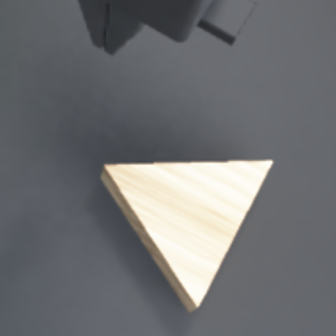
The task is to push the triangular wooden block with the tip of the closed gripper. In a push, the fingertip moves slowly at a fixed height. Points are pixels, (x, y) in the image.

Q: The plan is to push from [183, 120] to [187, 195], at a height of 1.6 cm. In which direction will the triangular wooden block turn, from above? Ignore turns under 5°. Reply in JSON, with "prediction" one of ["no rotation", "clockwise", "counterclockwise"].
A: {"prediction": "no rotation"}
